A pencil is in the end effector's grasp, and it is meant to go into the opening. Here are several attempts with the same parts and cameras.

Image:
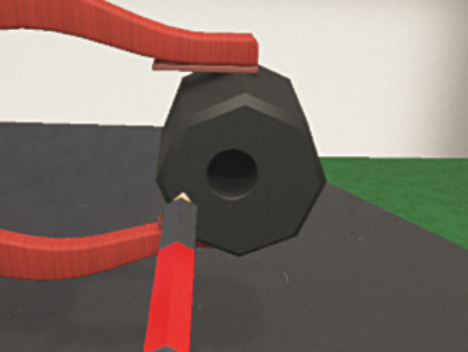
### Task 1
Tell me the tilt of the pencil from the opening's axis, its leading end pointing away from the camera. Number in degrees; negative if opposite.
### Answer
-1

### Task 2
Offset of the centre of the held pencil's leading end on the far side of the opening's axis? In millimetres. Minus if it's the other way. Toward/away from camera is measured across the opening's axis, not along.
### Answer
+2.3

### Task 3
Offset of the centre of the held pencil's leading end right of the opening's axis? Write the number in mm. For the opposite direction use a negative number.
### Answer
-13.7

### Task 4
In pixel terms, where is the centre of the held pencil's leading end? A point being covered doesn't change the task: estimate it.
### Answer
[183, 194]

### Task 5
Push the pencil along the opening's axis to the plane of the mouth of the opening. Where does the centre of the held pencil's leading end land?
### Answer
[183, 184]

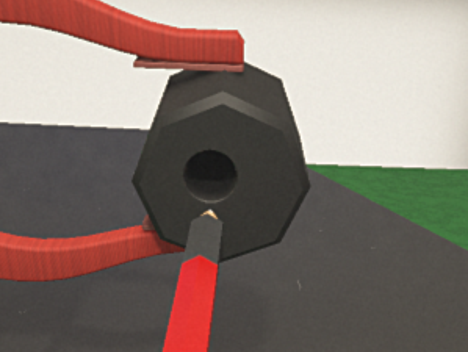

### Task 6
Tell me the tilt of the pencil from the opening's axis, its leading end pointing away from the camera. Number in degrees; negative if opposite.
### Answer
+1

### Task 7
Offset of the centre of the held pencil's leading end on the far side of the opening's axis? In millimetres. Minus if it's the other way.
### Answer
+10.1

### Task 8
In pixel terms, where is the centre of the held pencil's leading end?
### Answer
[210, 211]

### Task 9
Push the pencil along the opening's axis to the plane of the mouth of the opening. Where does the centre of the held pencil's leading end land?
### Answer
[210, 211]

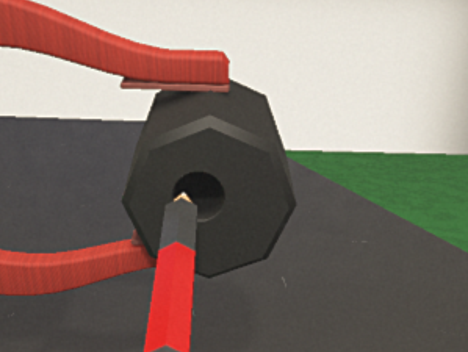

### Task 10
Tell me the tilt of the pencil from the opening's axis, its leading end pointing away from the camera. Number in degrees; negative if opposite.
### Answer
0

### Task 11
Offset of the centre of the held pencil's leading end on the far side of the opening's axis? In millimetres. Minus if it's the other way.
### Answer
-0.4

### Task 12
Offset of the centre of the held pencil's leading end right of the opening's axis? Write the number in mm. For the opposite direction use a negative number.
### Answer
-4.2

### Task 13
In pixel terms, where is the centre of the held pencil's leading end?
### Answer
[183, 195]

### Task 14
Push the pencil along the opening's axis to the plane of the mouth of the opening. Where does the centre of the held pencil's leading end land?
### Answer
[183, 194]
